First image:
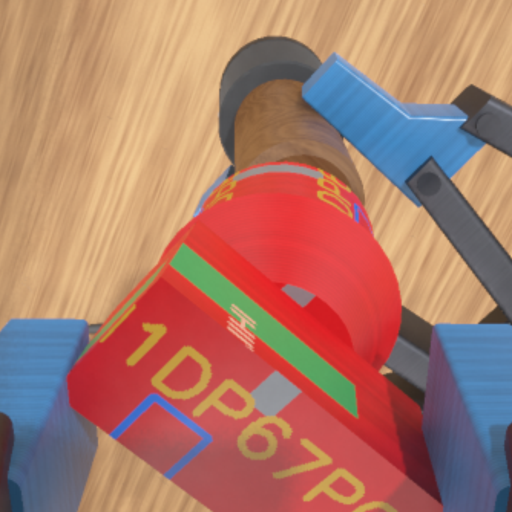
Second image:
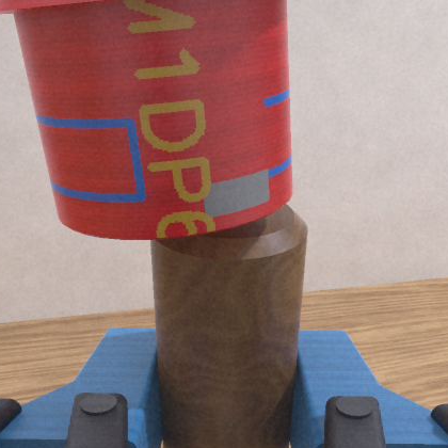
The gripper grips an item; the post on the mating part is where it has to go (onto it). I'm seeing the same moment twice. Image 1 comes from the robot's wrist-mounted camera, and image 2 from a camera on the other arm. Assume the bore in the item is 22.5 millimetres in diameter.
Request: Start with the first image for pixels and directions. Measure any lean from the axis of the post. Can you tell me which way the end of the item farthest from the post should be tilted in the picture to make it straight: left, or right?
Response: Right
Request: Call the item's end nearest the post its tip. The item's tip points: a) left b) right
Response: b
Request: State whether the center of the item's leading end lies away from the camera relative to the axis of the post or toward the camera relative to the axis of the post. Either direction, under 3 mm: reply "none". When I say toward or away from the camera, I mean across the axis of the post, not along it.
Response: Away
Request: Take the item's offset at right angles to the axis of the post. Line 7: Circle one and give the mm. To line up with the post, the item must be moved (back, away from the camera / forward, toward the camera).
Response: Forward, toward the camera, 6 mm
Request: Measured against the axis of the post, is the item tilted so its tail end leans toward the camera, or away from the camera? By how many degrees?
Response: 0°
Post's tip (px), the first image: (301,207)
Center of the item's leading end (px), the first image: (282,249)
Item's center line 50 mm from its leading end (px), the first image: (260,413)
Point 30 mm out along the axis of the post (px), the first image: (317,276)
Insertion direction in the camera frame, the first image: [-0.02, -0.43, 0.90]
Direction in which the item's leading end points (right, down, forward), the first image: [0.09, -0.45, 0.89]
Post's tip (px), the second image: (229,212)
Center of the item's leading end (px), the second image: (176,199)
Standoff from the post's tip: 3 mm
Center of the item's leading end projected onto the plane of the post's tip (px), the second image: (177,217)
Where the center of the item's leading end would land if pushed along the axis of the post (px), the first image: (282,244)
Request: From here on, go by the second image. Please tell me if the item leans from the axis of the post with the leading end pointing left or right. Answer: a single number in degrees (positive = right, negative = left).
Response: 5
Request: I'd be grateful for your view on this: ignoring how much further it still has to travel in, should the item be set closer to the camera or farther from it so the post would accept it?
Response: farther
